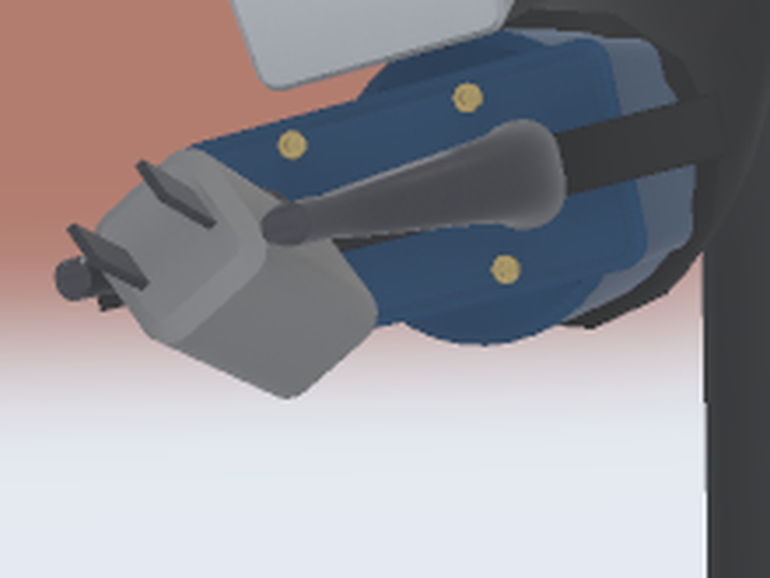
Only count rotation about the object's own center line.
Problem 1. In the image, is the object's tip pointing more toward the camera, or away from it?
Toward
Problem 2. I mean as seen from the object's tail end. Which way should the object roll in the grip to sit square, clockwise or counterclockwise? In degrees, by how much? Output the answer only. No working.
Counterclockwise, 28°
